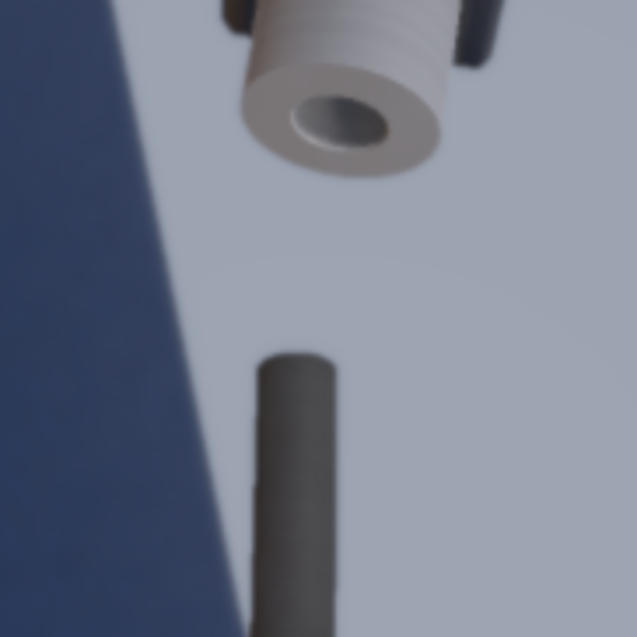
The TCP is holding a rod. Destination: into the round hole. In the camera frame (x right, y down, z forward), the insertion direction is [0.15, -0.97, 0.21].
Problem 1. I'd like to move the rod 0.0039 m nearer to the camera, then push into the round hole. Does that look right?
Not yet. That move goes the wrong way. Swing the rod's tail end 7.5 deg to the left and 5.7 deg further from the camera, pivoting on its tip. Shift the rod 0.0039 m further from the camera. Then push it straight in.
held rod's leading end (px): (297, 371)
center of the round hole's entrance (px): (340, 124)
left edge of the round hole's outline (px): (293, 116)
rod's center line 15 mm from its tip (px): (294, 507)
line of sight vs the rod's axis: 62.3 deg
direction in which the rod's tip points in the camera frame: [0.01, -0.96, 0.29]
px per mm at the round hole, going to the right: 9.2
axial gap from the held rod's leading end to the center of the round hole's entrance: 0.0305 m
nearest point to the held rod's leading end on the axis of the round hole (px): (297, 385)
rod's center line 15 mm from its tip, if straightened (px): (274, 510)
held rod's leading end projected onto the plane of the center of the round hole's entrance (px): (340, 104)
